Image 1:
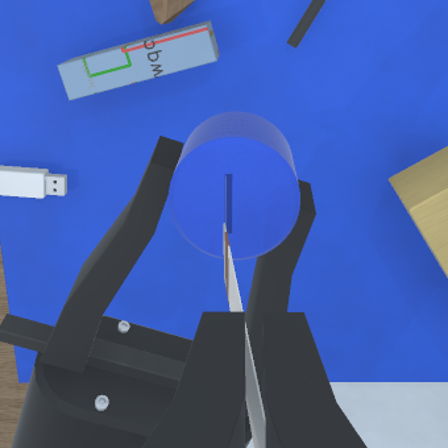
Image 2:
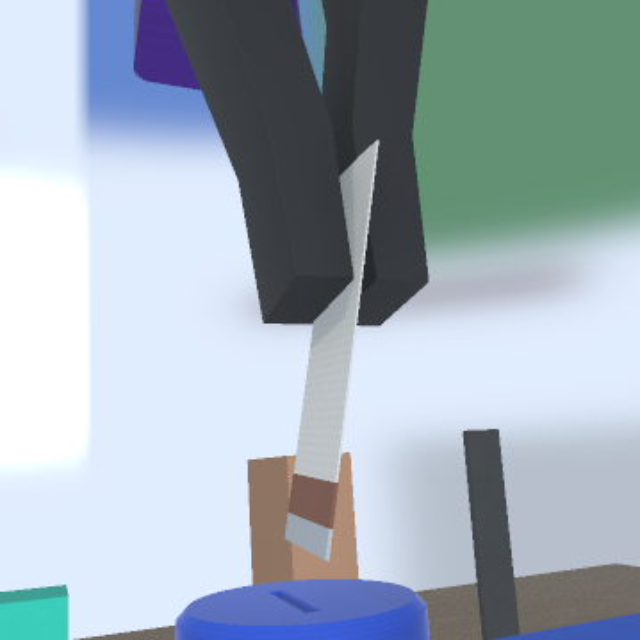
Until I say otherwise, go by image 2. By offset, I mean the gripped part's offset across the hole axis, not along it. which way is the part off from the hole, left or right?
right

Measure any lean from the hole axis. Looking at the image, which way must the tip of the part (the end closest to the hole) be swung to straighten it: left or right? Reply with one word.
right

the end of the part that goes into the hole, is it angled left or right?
left

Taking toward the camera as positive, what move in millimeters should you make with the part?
-9 mm

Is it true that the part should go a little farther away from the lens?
Yes
